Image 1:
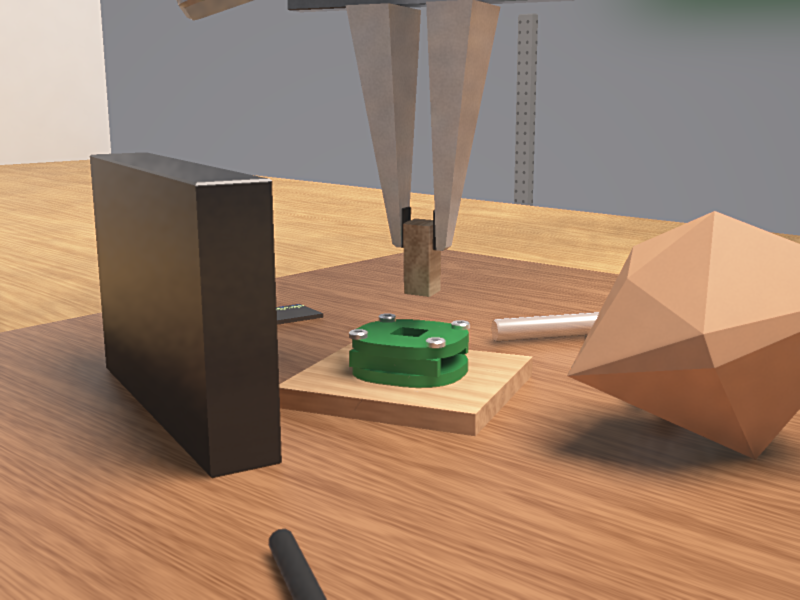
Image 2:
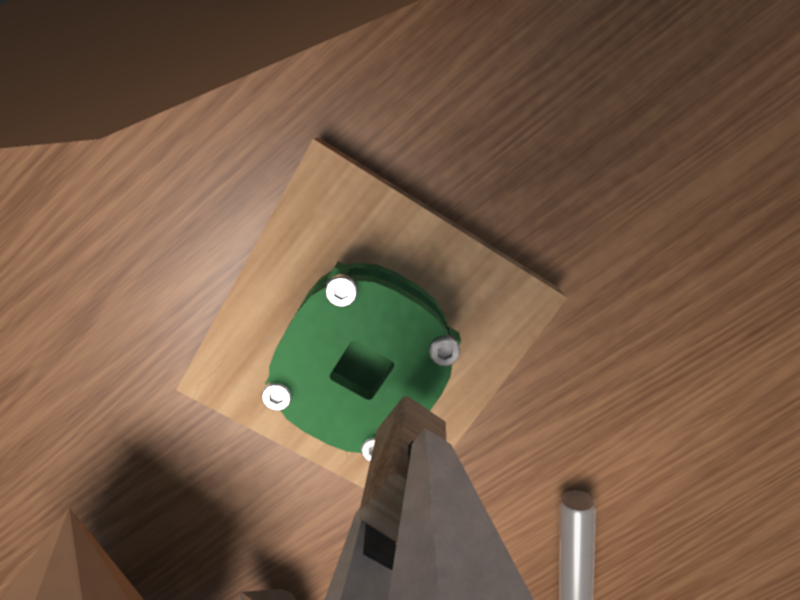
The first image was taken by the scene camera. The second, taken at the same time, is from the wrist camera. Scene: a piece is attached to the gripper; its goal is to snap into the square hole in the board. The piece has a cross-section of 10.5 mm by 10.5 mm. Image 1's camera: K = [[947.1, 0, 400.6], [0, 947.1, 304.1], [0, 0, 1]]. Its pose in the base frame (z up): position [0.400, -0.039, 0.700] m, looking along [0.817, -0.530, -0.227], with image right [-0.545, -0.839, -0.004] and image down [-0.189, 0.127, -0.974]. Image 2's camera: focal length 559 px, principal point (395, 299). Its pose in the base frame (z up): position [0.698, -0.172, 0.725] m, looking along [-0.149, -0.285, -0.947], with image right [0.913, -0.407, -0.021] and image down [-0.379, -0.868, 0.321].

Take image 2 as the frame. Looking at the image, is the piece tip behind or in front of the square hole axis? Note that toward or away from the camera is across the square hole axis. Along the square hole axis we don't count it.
behind

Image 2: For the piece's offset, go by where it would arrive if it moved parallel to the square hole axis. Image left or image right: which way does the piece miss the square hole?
Image right

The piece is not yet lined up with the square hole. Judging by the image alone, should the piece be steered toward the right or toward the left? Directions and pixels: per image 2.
Toward the left

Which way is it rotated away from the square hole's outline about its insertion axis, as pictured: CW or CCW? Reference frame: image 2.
CW

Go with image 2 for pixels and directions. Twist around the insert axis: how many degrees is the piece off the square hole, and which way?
3°, clockwise

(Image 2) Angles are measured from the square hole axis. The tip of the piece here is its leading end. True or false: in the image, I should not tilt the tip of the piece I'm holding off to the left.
False

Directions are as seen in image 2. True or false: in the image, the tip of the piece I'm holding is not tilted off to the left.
True

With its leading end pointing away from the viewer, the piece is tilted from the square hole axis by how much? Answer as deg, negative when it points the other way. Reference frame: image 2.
+1
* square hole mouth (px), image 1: (409, 332)
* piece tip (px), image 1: (422, 291)
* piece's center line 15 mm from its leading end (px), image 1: (422, 251)
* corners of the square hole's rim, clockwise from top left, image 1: (388, 334), (401, 326), (429, 329), (418, 337)
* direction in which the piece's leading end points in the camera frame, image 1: [0.01, 0.96, 0.29]
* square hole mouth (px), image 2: (361, 370)
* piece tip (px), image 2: (411, 427)
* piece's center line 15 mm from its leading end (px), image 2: (406, 472)
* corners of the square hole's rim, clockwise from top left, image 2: (352, 338), (396, 363), (370, 401), (327, 378)
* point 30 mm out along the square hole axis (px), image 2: (347, 450)
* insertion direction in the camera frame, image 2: [0.02, -0.32, 0.95]
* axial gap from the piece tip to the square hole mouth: 12 mm
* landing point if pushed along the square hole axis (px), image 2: (410, 398)
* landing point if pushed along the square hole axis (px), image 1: (422, 323)
